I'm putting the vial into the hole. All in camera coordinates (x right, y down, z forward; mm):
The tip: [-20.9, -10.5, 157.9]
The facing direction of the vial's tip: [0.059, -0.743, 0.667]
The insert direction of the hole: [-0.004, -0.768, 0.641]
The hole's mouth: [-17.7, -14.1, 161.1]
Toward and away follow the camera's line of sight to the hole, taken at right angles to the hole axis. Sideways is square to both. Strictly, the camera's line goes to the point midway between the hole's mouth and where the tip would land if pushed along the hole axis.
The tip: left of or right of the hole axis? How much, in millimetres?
3 mm left
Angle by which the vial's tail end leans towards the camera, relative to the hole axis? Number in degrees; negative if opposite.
1
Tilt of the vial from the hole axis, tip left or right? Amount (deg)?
4° right
